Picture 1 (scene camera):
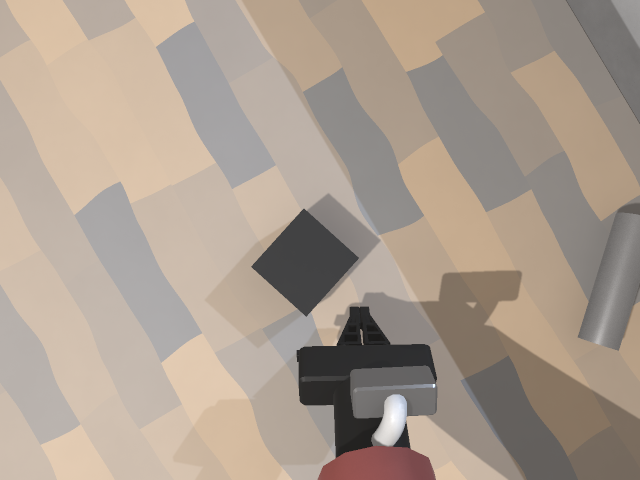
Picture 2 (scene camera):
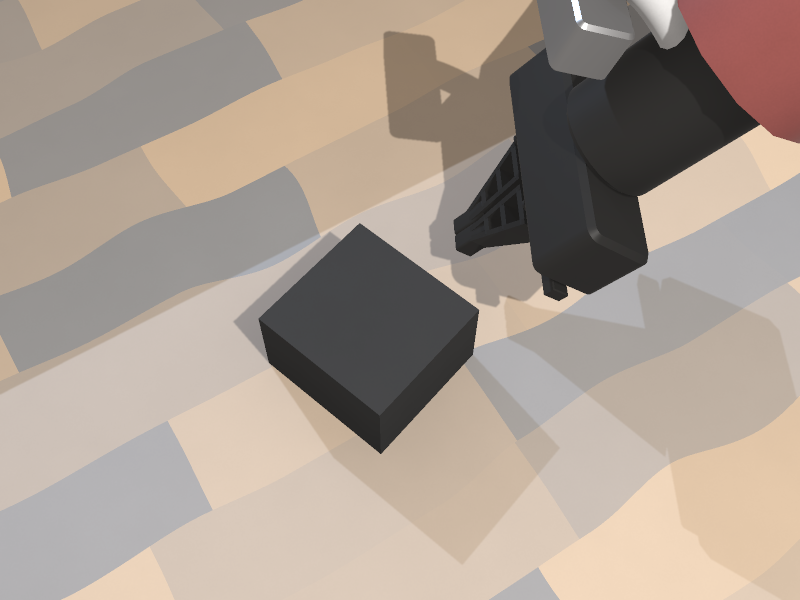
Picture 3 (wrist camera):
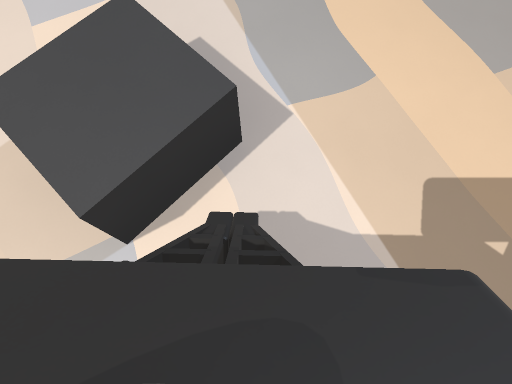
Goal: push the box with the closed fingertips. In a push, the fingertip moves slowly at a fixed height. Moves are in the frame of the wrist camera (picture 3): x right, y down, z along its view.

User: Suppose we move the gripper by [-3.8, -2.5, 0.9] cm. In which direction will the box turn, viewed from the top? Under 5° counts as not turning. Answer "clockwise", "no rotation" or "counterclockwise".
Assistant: clockwise
